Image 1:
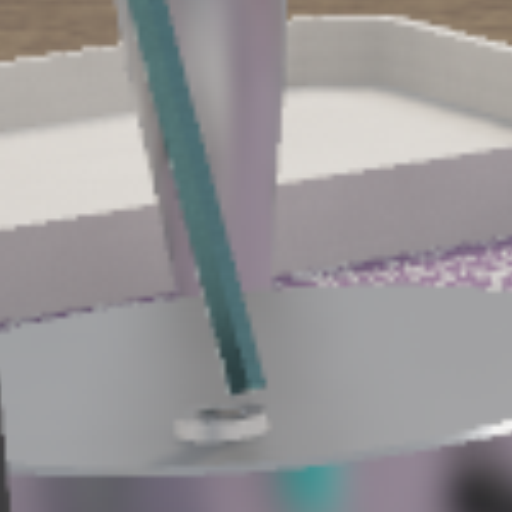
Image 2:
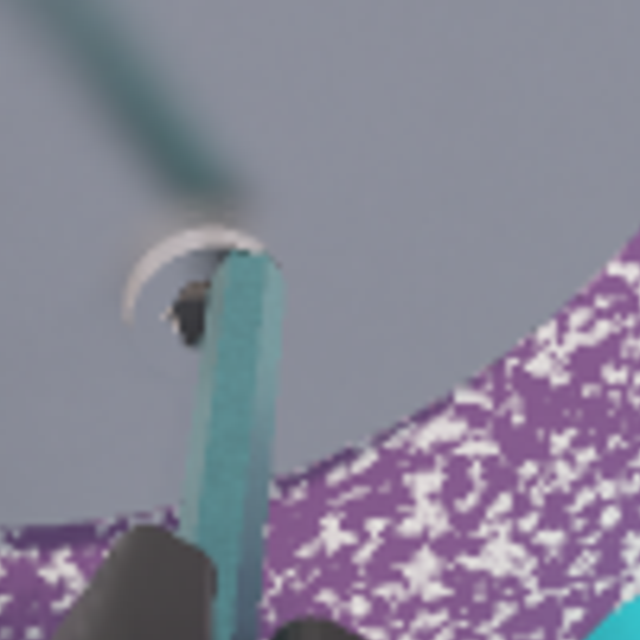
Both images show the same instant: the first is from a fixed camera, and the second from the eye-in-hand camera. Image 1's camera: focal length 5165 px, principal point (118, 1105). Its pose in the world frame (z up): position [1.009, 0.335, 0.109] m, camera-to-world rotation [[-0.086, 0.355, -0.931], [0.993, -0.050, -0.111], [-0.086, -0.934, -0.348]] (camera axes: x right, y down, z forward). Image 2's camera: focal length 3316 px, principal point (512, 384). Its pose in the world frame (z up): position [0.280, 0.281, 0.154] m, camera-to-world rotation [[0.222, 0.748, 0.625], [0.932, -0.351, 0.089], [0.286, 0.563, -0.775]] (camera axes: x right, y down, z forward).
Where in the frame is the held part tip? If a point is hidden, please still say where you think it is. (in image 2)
(248, 280)
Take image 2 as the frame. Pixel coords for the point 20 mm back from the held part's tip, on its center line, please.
(235, 406)
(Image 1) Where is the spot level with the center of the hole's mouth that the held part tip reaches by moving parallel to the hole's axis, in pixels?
(249, 405)
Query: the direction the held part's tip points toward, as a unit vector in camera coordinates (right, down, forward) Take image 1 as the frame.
[0.26, 0.96, 0.07]
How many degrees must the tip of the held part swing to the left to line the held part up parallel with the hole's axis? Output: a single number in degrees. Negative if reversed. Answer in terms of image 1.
10
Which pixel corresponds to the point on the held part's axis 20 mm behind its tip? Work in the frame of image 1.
(205, 226)
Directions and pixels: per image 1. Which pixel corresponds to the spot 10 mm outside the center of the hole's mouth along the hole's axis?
(214, 329)
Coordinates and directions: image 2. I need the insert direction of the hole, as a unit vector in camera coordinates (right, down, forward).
[-0.29, -0.56, 0.78]
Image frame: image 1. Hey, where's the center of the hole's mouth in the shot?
(220, 412)
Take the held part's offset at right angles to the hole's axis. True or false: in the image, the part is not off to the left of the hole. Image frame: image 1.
True
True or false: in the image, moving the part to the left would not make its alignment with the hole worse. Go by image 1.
True
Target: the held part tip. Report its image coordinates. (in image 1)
(247, 391)
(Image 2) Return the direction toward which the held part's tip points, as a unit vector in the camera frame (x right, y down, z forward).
[-0.03, -0.41, 0.91]
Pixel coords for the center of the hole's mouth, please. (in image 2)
(209, 314)
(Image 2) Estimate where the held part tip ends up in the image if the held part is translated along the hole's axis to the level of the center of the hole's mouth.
(242, 266)
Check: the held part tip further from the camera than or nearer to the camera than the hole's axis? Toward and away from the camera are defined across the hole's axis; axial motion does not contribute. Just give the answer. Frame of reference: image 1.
further
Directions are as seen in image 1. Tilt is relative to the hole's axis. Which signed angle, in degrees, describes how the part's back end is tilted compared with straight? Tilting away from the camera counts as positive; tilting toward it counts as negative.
+16°
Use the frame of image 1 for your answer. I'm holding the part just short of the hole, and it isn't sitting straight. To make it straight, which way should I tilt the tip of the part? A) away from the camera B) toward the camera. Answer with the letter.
A
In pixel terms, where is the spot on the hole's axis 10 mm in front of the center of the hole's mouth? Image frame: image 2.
(242, 398)
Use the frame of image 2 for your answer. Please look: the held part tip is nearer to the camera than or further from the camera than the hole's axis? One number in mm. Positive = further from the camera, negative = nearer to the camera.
-3
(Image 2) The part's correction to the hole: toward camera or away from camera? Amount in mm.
Away from camera, 3 mm.
